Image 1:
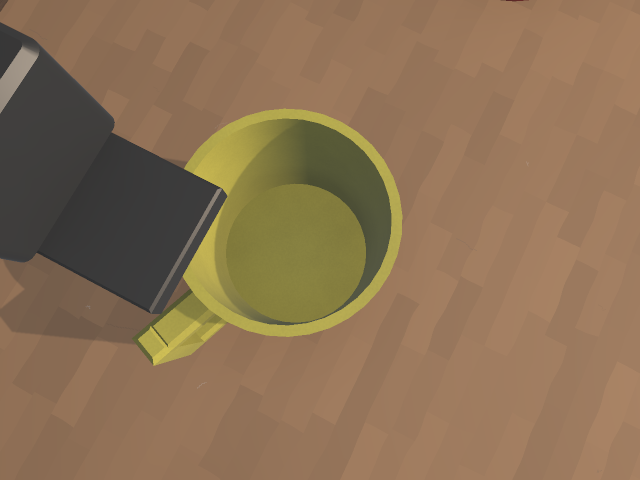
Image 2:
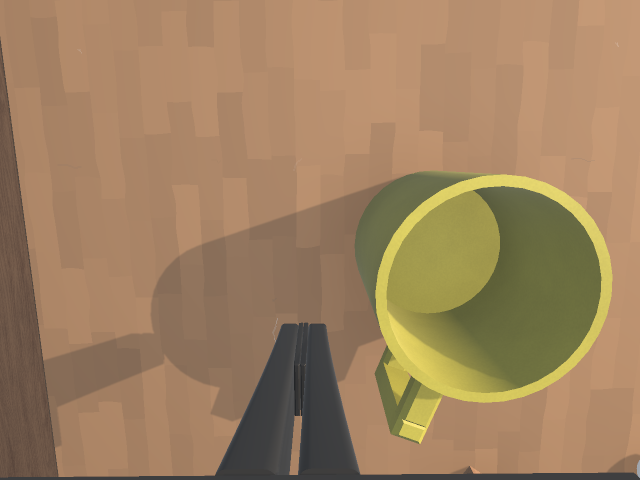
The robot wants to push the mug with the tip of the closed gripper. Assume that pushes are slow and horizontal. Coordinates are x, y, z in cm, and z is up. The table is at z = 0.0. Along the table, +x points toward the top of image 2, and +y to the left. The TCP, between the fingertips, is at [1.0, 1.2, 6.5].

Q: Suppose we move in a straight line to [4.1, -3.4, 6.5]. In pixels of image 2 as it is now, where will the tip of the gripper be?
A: [433, 260]

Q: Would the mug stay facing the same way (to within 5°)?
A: No

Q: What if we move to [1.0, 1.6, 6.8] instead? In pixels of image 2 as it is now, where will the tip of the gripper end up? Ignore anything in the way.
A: [292, 348]

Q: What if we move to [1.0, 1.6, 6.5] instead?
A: [292, 343]

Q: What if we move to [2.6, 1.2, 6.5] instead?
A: [303, 301]
